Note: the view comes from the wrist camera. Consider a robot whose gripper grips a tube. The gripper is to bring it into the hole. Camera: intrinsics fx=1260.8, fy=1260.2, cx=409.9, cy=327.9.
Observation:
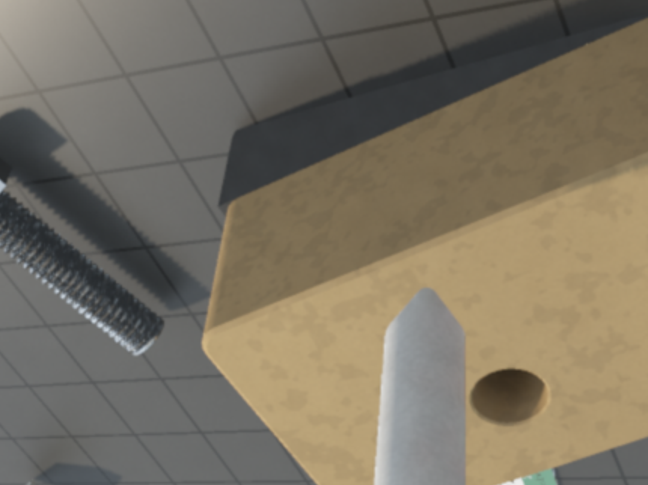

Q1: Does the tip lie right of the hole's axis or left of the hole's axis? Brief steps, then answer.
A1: Tip at (426, 295), hole at (509, 397)
Gap along the axis ≈ 9.0 mm
Pushed straight in, it lands at (426, 252)
Its miss has a component of 76.8 px left
Scale that way ≈ 6.95 px/mm
Offset = 76.8 / 6.95 = 11.1 mm
Answer: Left
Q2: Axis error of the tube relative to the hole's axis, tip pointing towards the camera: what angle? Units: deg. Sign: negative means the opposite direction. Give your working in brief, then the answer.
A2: Tip at (426, 295)
30 mm back along its center line: (421, 459)
If it were straight, that would be at (427, 466)
The difference has a component of 6.7 px closer to the camera
At about 5.95 px/mm, that's 6.7 / 5.95 = 1.1 mm
Its tail end leans asin(1.1 / 30) = 2° that way, so its tip points farther from the camera
Answer: -2
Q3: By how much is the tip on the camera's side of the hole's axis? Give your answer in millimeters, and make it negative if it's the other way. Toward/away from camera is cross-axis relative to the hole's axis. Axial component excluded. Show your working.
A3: Tip at (426, 295), hole at (509, 397)
Gap along the axis ≈ 9.0 mm
Pushed straight in, it lands at (426, 252)
Its miss has a component of 148.3 px closer to the camera
Scale that way ≈ 5.16 px/mm
Offset = 148.3 / 5.16 = 28.7 mm
Answer: 28.7
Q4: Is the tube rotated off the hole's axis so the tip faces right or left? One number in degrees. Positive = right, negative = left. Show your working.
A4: Tip at (426, 295)
30 mm back along its center line: (421, 459)
If it were straight, that would be at (427, 466)
The difference has a component of 5.8 px left
At about 8.82 px/mm, that's 5.8 / 8.82 = 0.7 mm
Its tail end leans asin(0.7 / 30) = 1° that way, so its tip points right
Answer: 1
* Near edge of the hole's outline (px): (509, 370)
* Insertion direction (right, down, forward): [0.01, -0.67, 0.74]
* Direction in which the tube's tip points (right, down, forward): [0.03, -0.64, 0.77]
